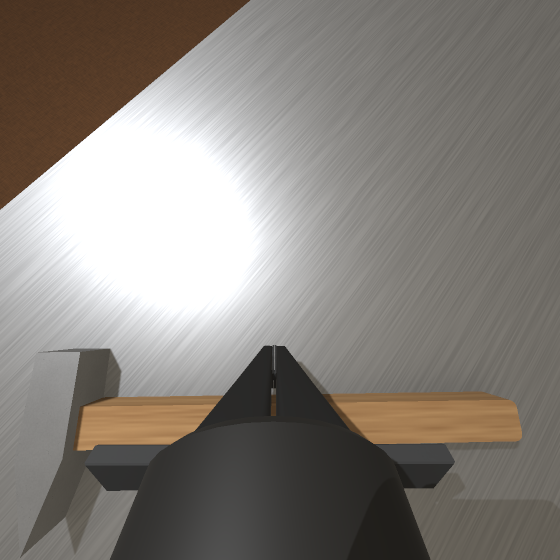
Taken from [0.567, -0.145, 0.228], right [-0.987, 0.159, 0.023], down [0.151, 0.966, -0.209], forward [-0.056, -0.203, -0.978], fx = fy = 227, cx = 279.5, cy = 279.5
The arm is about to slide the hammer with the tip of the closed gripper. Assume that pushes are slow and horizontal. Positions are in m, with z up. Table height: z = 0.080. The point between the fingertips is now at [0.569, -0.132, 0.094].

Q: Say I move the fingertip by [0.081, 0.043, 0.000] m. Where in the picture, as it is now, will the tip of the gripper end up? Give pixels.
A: [128, 467]

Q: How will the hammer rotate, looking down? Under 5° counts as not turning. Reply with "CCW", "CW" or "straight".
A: CW

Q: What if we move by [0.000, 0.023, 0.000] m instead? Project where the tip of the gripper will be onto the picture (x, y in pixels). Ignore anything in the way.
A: [280, 395]
